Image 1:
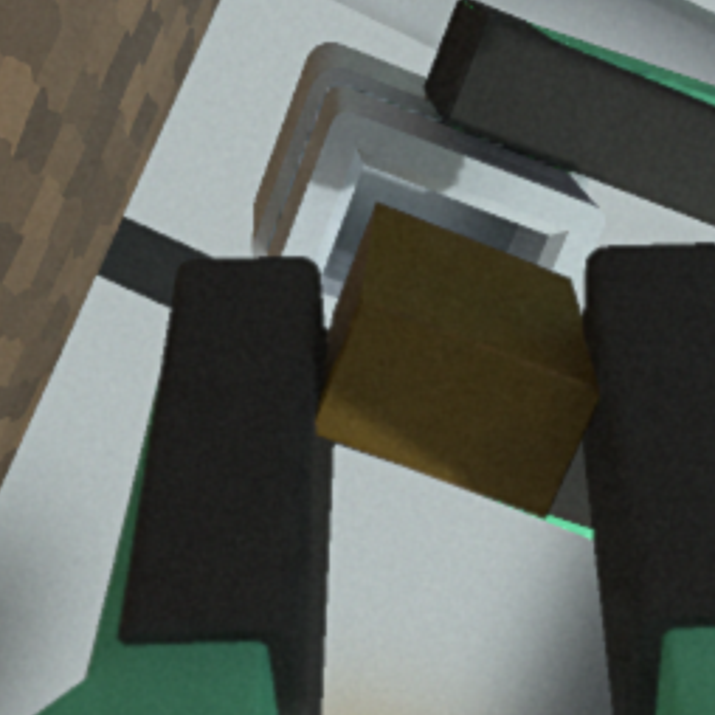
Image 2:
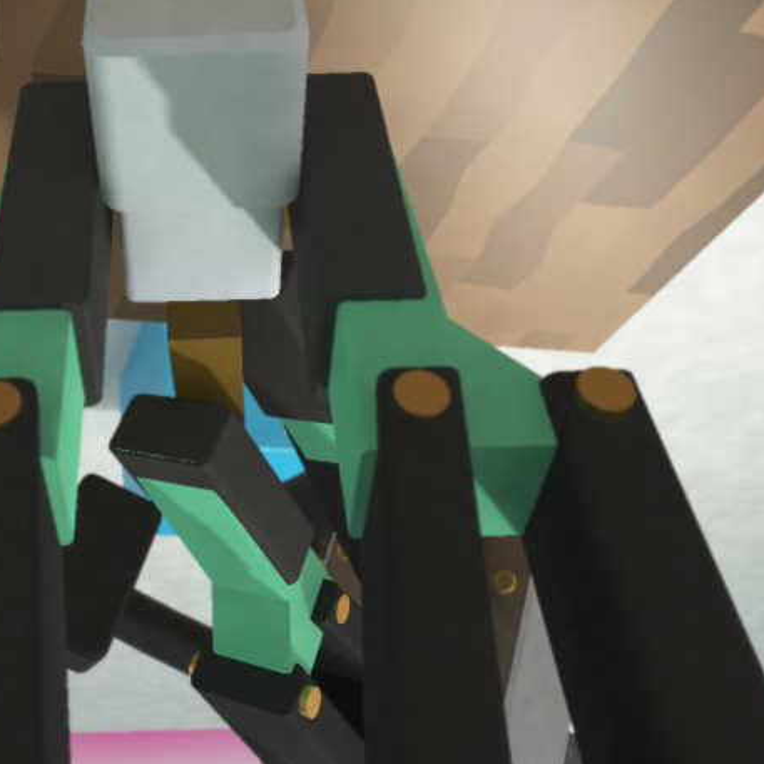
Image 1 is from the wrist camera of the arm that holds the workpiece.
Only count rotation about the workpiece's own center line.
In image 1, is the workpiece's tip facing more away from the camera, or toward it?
away
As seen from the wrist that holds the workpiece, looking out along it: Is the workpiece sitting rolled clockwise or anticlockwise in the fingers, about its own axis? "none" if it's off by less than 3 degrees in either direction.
clockwise
